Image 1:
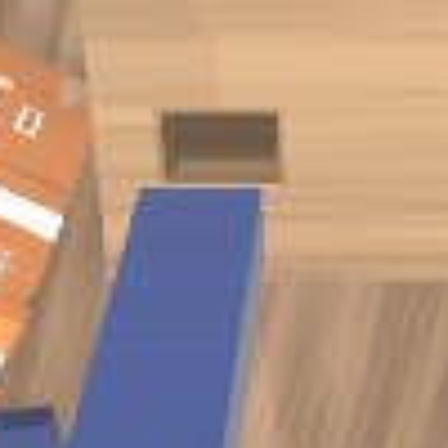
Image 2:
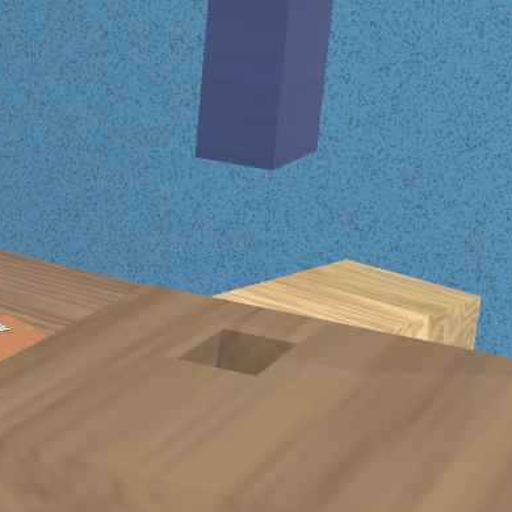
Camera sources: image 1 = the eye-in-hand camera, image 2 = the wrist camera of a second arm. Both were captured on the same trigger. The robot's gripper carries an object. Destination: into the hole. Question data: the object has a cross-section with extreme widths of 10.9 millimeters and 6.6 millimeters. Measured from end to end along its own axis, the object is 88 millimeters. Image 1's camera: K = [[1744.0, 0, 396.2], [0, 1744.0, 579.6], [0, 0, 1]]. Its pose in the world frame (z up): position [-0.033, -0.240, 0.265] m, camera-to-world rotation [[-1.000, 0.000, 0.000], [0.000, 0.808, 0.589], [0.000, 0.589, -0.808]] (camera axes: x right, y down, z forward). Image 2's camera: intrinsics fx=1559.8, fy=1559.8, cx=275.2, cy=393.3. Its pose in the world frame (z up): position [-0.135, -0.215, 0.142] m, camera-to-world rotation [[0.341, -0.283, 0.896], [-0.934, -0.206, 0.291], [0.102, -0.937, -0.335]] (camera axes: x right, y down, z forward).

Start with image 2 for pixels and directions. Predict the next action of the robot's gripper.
It's lined up and straight, so guide it straight in.
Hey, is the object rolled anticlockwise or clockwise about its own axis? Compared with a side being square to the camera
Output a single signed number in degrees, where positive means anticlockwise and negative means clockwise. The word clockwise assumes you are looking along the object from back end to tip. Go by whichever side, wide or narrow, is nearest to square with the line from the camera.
-20
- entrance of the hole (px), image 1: [220, 151]
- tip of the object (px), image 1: [203, 221]
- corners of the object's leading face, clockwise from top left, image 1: [140, 187], [262, 187], [265, 255], [146, 255]
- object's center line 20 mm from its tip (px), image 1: [181, 326]
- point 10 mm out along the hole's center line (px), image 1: [211, 192]
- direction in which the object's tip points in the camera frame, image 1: [0.00, -0.59, 0.81]
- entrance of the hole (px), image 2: [237, 346]
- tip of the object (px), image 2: [257, 153]
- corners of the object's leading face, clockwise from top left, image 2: [195, 157], [244, 138], [316, 150], [272, 170]
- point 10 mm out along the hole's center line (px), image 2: [248, 232]
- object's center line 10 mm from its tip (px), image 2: [269, 29]
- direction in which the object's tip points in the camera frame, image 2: [-0.10, 0.94, 0.34]
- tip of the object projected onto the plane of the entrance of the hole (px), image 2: [238, 345]
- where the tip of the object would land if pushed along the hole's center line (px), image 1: [218, 150]
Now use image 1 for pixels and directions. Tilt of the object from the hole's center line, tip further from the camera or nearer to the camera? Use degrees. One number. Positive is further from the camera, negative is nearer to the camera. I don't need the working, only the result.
0
